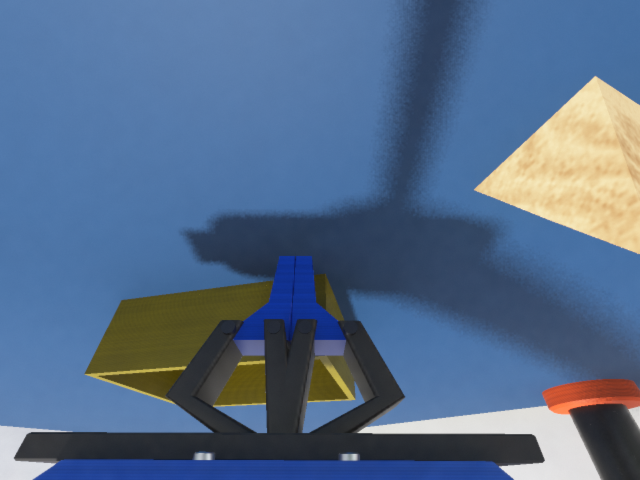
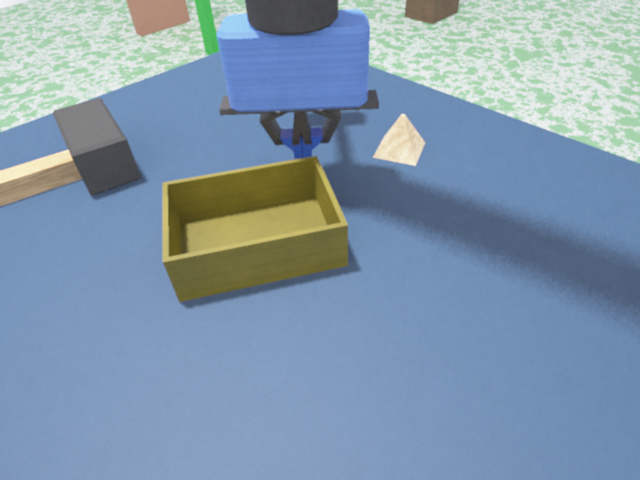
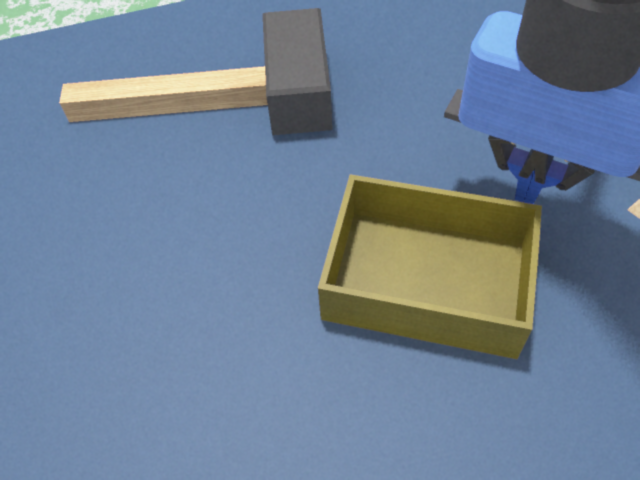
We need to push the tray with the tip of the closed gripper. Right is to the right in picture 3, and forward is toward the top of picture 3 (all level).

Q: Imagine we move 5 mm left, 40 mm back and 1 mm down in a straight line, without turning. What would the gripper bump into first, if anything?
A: The tray
